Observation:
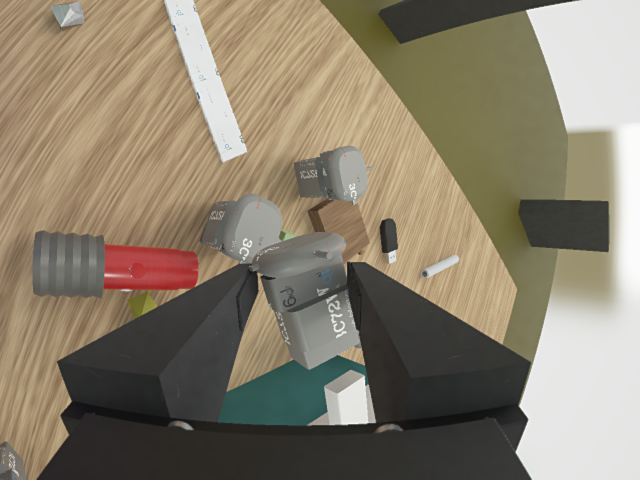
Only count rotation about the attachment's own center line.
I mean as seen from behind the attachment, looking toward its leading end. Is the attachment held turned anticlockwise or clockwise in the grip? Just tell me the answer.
anticlockwise
